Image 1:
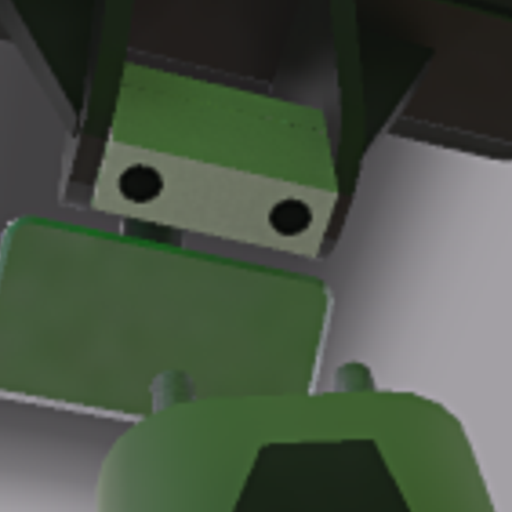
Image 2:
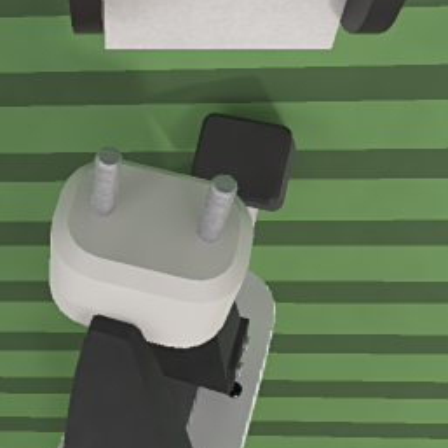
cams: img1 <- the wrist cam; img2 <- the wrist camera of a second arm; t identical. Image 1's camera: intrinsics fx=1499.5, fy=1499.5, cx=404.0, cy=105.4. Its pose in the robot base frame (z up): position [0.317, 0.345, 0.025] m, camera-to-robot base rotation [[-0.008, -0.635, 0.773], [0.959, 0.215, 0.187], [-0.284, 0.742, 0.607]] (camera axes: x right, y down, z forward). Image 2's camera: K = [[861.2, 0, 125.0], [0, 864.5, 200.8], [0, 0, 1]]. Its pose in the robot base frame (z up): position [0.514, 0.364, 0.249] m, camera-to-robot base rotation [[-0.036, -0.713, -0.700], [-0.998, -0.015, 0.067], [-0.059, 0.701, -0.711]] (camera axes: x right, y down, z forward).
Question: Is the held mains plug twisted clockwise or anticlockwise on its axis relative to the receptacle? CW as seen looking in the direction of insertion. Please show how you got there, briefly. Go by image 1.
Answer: Across its tip, its midline runs from [151, 384] to [370, 374]
Matched to the receptacle, that would run from [155, 363] to [365, 393]
So it's rolled about 13° anticlockwise
=> Anticlockwise

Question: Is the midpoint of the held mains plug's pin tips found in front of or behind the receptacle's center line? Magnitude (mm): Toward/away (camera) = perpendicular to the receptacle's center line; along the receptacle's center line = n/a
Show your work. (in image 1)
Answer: Tip at [262, 379], receptacle at [216, 200]
Gap along the axis ≈ 32.0 mm
Pushed straight in, it lands at [251, 226]
Its miss has a component of 27.8 px away from the viewer
Scale that way ≈ 7.02 px/mm
Offset = 27.8 / 7.02 = 4.0 mm
=> Behind, 4.0 mm

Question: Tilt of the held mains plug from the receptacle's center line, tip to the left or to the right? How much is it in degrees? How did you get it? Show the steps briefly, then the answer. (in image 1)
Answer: Tip at [262, 379]
10 mm back along its center line: [275, 441]
If it were straight, that would be at [267, 438]
The difference has a component of 7.7 px to the right
At about 10.07 px/mm, that's 7.7 / 10.07 = 0.8 mm
Its back end leans asin(0.8 / 10) = 5° that way, so its tip points to the left
=> Left, 5°

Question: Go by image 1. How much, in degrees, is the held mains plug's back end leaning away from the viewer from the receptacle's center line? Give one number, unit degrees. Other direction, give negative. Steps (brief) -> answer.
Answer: If it were straight, the held mains plug would be seen about 36° from end-on
It's seen about 39° from end-on
Its back end leans 39 - 36 = 3° away from the viewer, so its tip points toward the viewer
=> +3

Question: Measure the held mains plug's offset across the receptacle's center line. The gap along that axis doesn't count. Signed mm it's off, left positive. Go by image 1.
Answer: -4.1 mm

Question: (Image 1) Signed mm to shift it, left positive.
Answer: 4.1 mm

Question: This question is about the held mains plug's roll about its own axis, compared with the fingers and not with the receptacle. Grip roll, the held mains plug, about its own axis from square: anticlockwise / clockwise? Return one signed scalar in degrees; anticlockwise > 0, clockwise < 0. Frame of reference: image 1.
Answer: -6
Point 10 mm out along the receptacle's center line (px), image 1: [217, 242]
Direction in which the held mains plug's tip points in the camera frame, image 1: [-0.20, -0.47, 0.86]
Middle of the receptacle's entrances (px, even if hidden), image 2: [216, 20]
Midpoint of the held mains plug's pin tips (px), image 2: [166, 170]
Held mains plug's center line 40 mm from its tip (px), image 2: [141, 281]
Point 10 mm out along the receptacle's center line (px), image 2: [209, 70]
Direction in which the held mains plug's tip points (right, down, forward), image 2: [0.09, -0.52, -0.85]
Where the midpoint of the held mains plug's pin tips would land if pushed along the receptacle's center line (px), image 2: [177, 35]

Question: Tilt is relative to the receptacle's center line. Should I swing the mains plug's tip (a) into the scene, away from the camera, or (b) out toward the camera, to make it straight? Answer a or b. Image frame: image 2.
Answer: b

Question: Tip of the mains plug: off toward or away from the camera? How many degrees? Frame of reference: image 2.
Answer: Away, 2°
